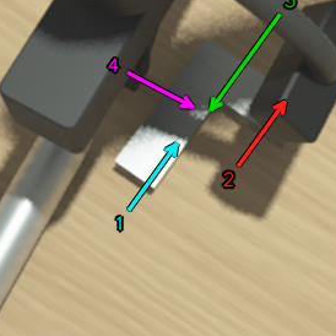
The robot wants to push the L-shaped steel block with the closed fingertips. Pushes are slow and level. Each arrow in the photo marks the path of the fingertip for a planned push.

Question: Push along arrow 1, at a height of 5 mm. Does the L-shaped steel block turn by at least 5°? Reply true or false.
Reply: false
